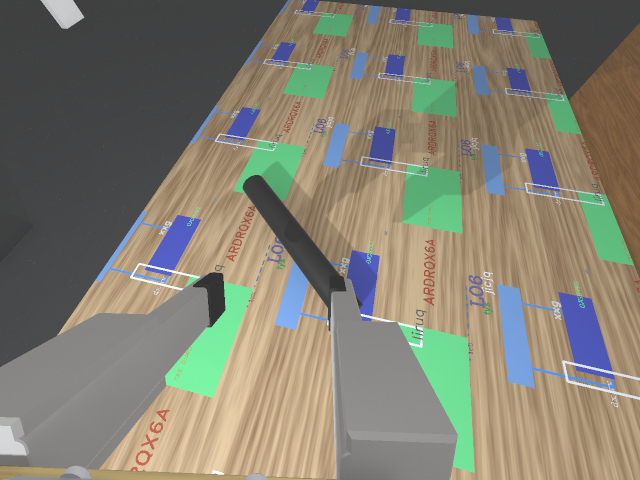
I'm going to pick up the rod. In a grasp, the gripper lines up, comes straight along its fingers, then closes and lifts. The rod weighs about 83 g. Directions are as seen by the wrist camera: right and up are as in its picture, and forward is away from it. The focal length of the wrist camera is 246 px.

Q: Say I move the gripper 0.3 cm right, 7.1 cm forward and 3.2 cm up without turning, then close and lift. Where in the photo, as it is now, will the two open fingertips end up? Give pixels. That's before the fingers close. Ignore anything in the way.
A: (258, 240) and (328, 242)

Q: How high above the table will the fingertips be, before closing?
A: 3.0 cm

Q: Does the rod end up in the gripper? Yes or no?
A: No

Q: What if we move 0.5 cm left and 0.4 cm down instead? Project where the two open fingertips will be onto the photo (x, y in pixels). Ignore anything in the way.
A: (216, 299) and (320, 302)

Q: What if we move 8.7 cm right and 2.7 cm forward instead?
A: (358, 284) and (447, 286)

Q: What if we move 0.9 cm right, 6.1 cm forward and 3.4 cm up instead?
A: (262, 238) and (336, 240)

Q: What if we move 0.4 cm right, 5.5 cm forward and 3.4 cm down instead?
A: (254, 318) and (330, 321)
